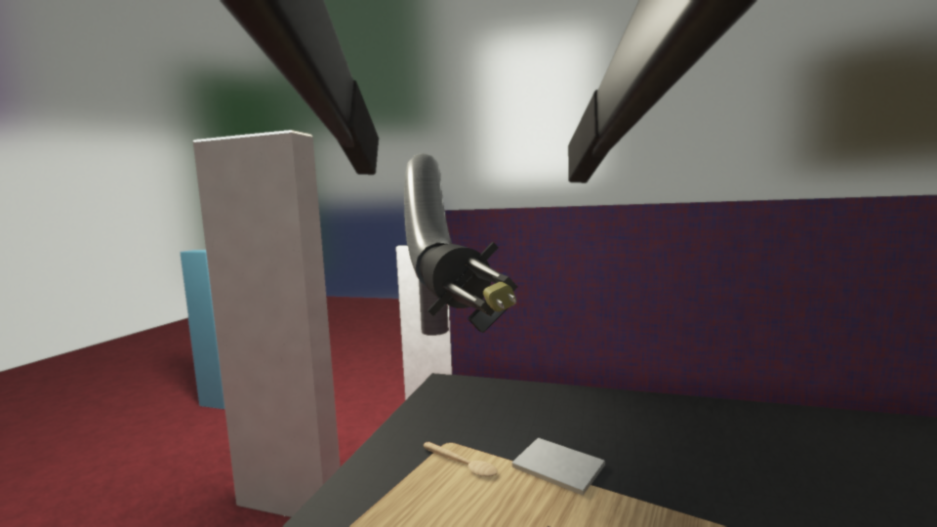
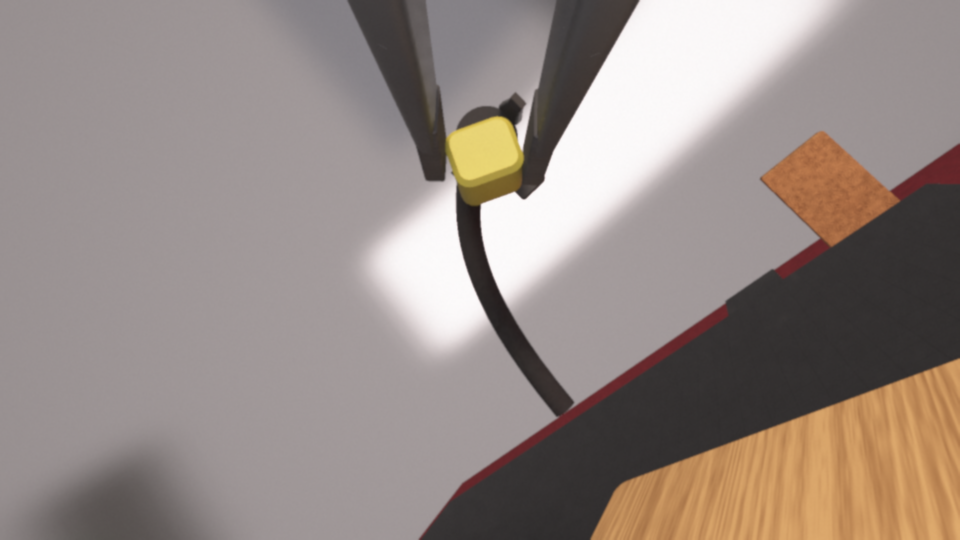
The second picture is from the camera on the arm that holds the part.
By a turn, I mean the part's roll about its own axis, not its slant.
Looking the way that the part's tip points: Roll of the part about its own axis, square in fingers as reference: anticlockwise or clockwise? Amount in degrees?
21.4 degrees anticlockwise

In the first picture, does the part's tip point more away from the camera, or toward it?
toward

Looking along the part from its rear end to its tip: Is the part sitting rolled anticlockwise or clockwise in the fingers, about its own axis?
anticlockwise

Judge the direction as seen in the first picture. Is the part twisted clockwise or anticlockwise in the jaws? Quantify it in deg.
21.4 degrees clockwise
